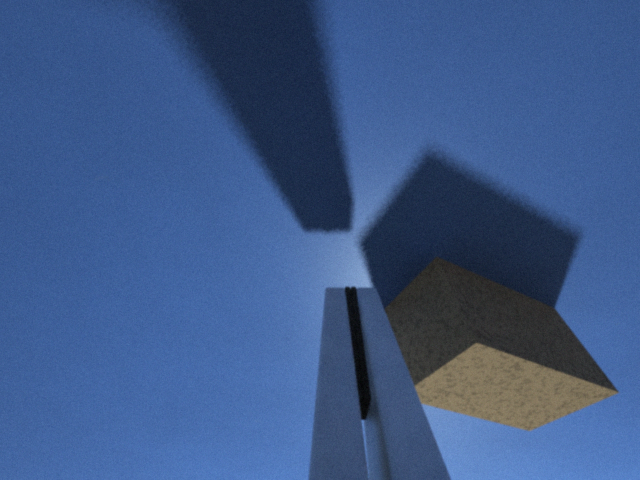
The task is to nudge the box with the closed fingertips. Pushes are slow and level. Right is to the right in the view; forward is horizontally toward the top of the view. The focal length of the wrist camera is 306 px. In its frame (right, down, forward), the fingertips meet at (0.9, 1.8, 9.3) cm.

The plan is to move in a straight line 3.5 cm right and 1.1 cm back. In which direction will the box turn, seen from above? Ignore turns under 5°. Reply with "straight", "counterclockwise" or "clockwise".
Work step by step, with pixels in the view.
The push goes from (349, 297) to (454, 319).
In the view, it goes mostly right.
The center of mass is at (485, 347).
The push's line passes above the center of mass.
Pushing right, above the center of mass, turns it clockwise.
Answer: clockwise

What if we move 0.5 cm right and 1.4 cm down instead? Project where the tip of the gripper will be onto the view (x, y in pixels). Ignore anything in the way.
(361, 266)

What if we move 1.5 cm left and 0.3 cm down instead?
(299, 291)

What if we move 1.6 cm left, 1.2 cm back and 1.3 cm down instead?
(300, 291)

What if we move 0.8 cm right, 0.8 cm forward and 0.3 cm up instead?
(378, 286)

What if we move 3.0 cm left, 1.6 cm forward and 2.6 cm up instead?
(219, 344)
